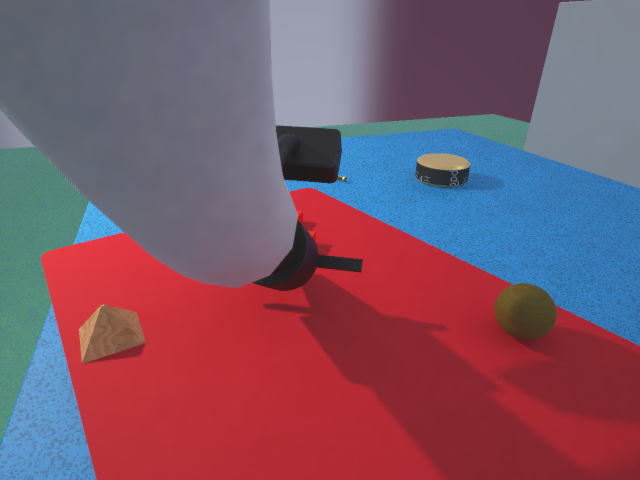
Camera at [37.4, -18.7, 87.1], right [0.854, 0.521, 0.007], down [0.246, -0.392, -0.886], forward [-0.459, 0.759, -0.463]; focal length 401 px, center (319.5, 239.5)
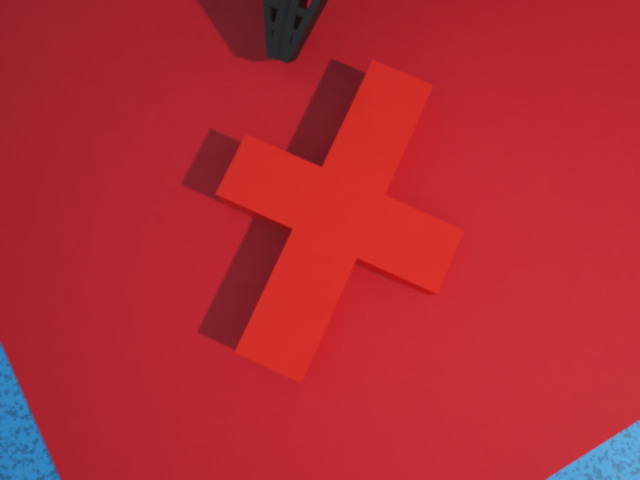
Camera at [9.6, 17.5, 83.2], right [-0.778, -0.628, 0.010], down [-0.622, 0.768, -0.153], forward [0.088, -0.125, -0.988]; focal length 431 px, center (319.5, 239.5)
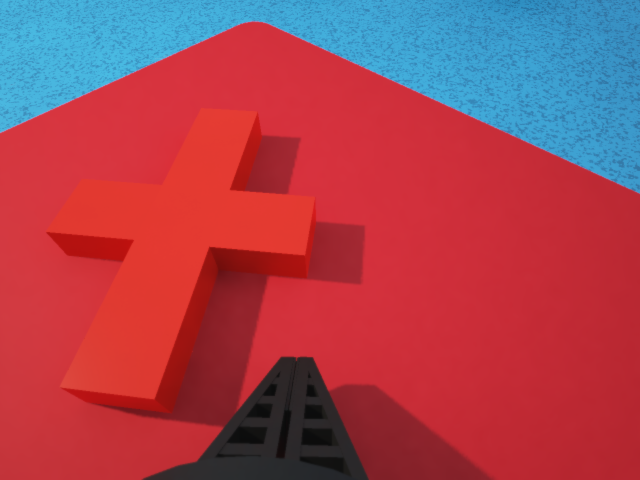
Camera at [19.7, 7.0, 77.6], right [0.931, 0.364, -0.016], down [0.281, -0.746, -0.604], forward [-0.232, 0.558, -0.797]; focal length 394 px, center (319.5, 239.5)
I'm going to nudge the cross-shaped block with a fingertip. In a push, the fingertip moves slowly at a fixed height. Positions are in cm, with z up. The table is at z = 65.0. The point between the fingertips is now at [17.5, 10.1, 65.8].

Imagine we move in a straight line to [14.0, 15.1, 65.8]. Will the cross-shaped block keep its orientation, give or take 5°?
No

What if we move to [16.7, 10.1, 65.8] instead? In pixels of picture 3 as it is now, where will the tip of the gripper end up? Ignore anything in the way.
[271, 369]

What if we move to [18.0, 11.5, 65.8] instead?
[329, 344]
